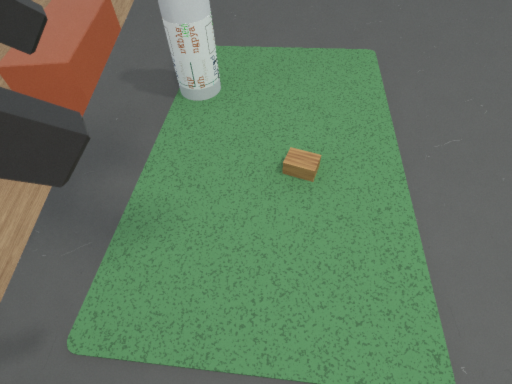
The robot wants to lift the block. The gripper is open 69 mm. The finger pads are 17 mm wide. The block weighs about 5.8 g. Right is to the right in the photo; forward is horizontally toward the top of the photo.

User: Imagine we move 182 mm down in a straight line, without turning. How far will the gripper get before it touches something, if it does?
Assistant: About 165 mm
